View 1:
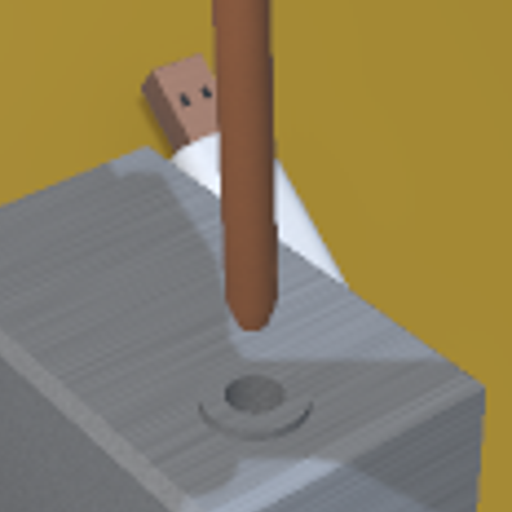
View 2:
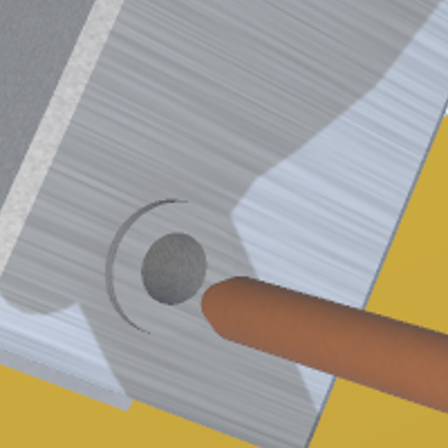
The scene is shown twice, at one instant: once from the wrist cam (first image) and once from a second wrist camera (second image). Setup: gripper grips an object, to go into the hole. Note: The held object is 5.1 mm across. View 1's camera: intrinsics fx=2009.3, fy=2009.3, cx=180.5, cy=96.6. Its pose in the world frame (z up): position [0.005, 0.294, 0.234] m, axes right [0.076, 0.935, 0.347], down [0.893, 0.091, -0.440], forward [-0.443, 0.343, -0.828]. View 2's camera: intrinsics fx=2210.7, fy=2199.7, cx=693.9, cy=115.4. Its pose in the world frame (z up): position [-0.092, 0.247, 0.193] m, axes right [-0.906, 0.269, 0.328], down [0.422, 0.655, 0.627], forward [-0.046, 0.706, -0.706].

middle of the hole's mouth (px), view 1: (254, 394)
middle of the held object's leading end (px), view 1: (252, 320)
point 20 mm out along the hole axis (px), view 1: (254, 228)
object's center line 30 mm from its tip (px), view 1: (243, 54)
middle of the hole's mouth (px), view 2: (174, 268)
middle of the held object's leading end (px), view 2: (219, 302)
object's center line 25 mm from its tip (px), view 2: (391, 356)
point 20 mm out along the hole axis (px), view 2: (307, 306)
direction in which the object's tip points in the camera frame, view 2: [-0.64, -0.09, 0.76]
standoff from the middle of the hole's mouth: 11.0 mm
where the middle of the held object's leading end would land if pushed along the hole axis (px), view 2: (149, 281)
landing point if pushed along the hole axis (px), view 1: (252, 410)
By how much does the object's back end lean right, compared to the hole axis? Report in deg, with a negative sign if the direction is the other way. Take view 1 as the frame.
-1.5
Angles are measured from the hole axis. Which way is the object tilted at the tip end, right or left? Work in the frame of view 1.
Right
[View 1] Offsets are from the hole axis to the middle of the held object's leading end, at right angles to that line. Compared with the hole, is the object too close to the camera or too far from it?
Too close
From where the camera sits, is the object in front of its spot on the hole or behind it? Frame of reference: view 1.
in front
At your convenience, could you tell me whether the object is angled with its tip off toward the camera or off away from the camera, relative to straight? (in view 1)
Away
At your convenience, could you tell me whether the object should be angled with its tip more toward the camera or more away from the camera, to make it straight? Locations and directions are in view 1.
Toward
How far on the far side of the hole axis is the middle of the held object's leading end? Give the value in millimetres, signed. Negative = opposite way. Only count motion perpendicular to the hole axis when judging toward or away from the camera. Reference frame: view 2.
-1.9
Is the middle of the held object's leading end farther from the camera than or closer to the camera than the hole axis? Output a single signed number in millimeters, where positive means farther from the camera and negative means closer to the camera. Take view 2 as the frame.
-1.9
